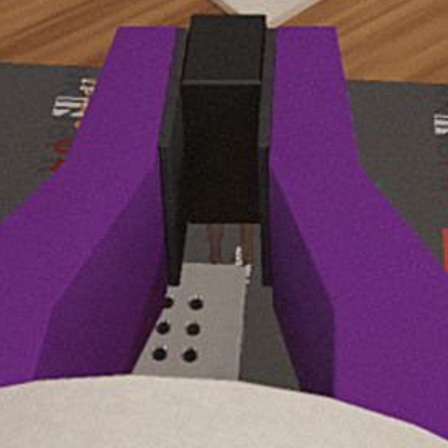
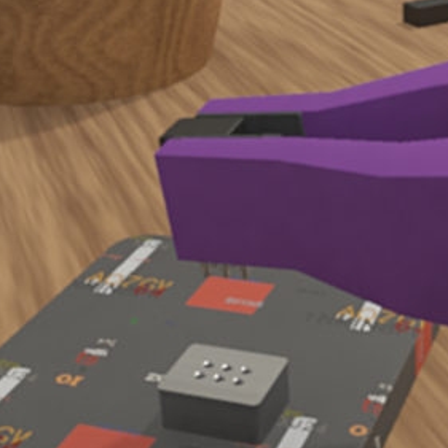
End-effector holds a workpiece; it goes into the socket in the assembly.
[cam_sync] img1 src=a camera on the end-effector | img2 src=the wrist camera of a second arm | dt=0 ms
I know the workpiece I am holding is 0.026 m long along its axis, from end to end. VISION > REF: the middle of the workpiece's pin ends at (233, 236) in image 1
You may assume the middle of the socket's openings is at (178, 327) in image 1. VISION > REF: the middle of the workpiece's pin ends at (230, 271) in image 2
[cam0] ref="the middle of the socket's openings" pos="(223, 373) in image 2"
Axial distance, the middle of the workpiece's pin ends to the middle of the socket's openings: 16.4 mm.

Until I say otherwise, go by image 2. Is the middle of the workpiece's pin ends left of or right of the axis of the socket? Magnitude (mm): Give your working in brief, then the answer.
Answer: Leading end at (230, 271), socket at (223, 373)
Gap along the axis ≈ 16.4 mm
Pushed straight in, it lands at (236, 354)
Its miss has a component of 14.9 px right
Scale that way ≈ 5.81 px/mm
Offset = 14.9 / 5.81 = 2.6 mm
Answer: right, 2.6 mm

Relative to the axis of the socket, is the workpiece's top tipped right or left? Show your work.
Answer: Leading end at (230, 271)
20 mm back along its center line: (208, 162)
If it were straight, that would be at (221, 160)
The difference has a component of 13.3 px left
At about 6.29 px/mm, that's 13.3 / 6.29 = 2.1 mm
Its top leans asin(2.1 / 20) = 6° that way, so its leading end points right
Answer: left

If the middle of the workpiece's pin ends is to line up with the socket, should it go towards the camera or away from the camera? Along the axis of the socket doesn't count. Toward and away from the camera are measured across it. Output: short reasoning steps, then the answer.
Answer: Image 2: leading end at (230, 271), socket at (223, 373)
Image 1: leading end at (233, 236), socket at (178, 327)
Let g be the gap along the axis, d the offset away from image 2's camera, and s the offset to the right in image 2
s ≈ 2.6 mm
In image 2 it looks 16.9 mm out along the axis: 0.84 g + 0.54 d = 16.9
In image 1 it looks 6.3 mm across the axis (right is positive): 0.95 d + 0.31 s = 6.3
Solving: g = 16.4 mm, d = 5.8 mm
Answer: towards

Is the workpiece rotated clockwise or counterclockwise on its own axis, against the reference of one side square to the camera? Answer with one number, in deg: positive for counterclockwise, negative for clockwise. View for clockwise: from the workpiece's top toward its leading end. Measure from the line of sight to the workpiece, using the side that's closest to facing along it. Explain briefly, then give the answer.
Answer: Across its leading end, its midline runs from (208, 270) to (252, 272)
Square to the camera, that would run from (206, 275) to (253, 266)
So it's rolled about 27° clockwise
Answer: -27
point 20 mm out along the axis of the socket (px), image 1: (176, 212)
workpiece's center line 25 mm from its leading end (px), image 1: (225, 55)
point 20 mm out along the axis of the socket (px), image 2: (214, 269)
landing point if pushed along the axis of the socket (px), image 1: (231, 329)

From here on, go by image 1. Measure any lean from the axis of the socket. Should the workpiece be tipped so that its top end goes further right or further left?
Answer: right

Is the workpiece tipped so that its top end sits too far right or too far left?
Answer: left

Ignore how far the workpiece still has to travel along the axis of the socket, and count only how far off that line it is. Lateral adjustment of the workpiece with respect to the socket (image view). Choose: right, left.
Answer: Left

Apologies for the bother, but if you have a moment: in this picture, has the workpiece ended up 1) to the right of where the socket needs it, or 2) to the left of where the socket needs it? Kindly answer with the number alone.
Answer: 1
